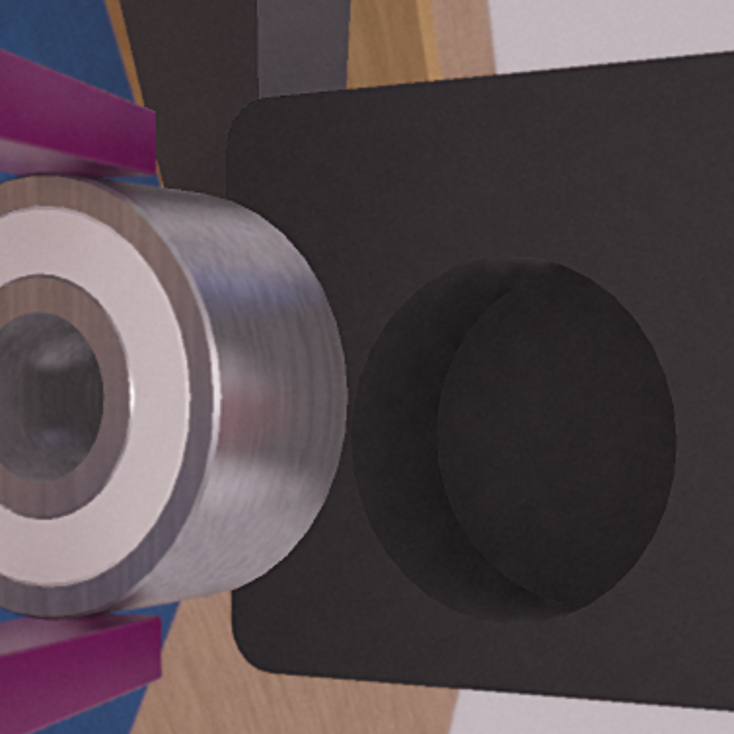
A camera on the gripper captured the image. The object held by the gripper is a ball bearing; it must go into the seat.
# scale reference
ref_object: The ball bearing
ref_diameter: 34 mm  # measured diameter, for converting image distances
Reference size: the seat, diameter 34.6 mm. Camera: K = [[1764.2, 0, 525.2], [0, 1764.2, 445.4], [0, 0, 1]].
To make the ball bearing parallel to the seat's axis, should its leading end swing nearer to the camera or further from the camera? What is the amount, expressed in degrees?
0°

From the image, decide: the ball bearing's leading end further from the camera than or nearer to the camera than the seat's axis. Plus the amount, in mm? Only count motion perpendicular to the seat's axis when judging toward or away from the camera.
Further, 15.9 mm

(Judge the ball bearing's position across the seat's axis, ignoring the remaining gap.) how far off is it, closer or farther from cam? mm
farther, 15.9 mm

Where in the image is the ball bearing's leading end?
(178, 395)

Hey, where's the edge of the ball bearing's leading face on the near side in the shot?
(347, 389)

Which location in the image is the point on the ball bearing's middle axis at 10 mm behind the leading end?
(97, 396)

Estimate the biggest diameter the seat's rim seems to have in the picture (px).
367 px

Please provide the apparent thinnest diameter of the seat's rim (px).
322 px

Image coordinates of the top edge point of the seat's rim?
(501, 256)

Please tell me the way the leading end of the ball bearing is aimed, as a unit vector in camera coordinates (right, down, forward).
[0.47, -0.03, 0.88]

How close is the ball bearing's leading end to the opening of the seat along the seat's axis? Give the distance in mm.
28.2 mm

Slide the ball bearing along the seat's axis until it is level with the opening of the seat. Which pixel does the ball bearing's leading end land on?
(361, 394)

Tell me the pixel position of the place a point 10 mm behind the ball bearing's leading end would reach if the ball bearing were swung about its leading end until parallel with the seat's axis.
(97, 396)
